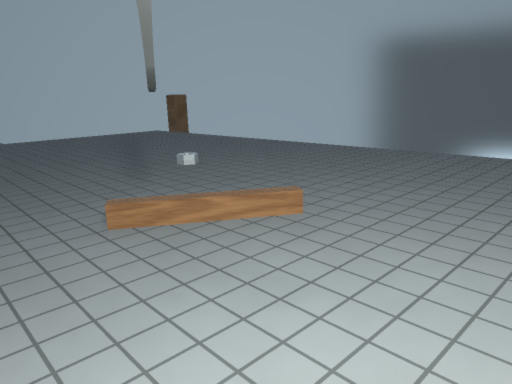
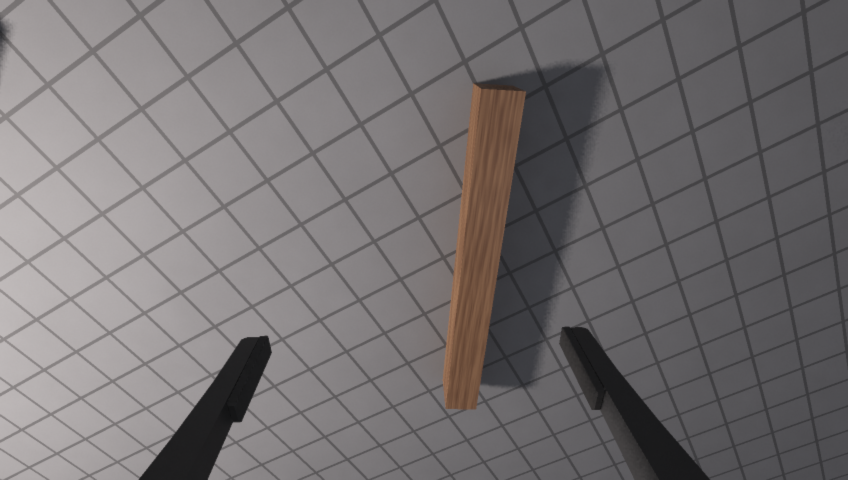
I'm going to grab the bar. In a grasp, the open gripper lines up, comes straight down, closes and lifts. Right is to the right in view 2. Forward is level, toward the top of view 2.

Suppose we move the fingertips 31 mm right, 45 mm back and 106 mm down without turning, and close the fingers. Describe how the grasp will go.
The fingers miss it, and close on air.

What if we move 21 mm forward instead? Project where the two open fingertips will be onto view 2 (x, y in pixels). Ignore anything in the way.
(257, 280) and (571, 272)

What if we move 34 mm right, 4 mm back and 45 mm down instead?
(392, 274) and (605, 268)
